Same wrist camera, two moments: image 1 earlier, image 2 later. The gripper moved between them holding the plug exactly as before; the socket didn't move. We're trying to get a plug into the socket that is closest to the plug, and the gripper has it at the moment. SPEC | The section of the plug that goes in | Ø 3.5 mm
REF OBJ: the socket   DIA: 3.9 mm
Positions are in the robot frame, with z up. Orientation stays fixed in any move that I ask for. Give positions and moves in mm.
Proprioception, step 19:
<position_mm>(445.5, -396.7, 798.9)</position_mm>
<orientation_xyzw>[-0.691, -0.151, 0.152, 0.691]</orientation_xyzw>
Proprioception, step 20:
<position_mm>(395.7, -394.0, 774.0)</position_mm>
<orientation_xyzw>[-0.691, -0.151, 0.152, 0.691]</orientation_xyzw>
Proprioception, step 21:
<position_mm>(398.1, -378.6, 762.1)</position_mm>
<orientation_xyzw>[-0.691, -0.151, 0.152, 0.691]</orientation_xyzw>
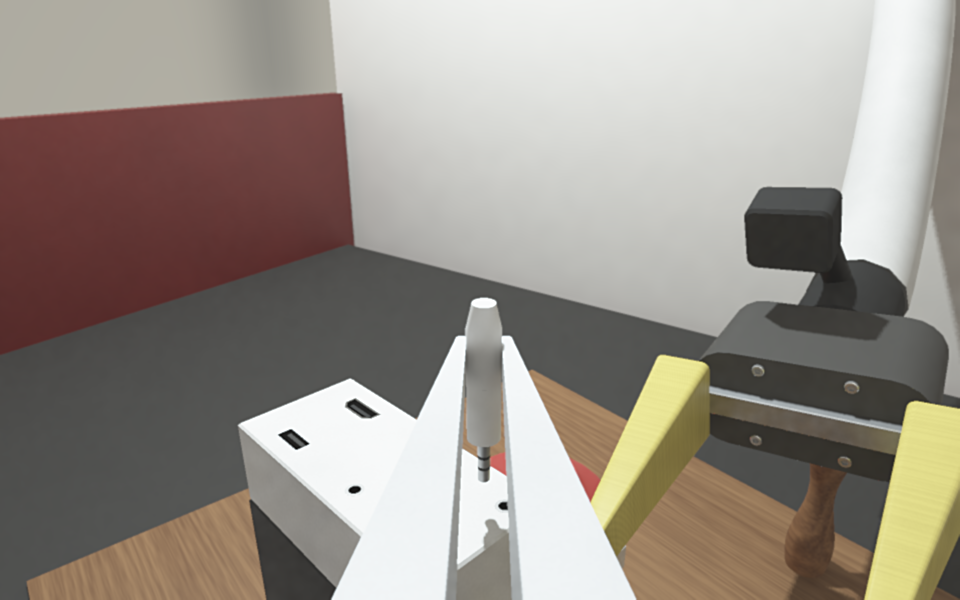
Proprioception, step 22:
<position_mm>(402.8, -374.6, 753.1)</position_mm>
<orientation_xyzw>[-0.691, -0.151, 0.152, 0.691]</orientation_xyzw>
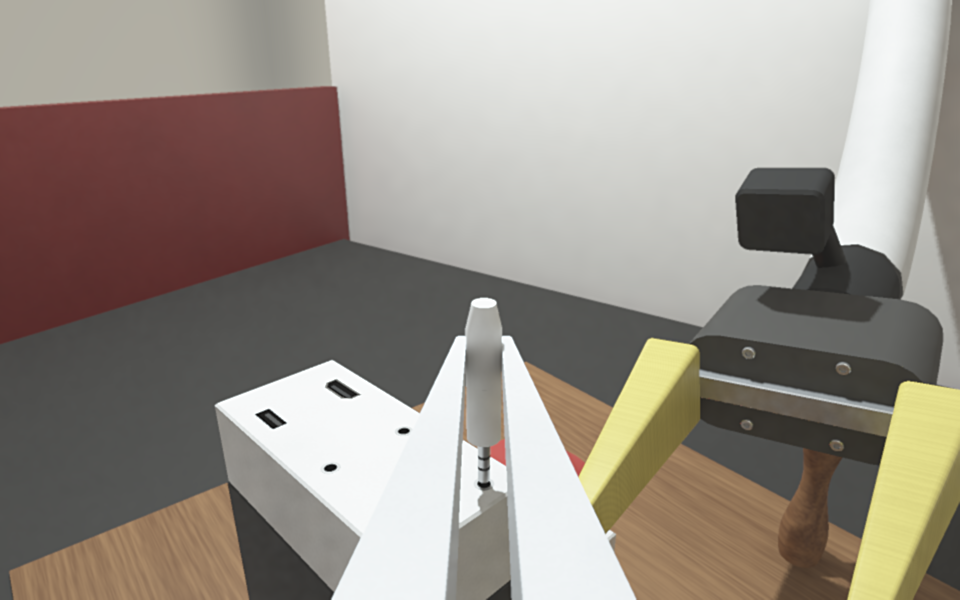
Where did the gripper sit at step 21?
(398.1, -378.6, 762.1)
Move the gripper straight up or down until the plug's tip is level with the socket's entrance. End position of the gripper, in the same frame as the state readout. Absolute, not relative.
(402.8, -374.6, 751.8)
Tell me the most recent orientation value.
[-0.691, -0.151, 0.152, 0.691]
